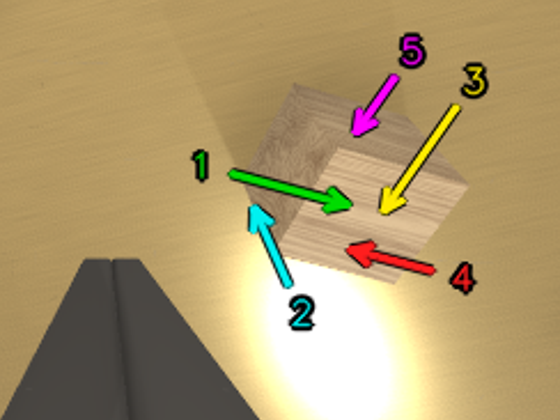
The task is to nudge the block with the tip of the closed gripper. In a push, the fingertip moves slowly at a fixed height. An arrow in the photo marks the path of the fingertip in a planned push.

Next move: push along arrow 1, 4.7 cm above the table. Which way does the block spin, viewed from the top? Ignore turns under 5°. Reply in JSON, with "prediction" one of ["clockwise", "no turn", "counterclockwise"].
{"prediction": "no turn"}
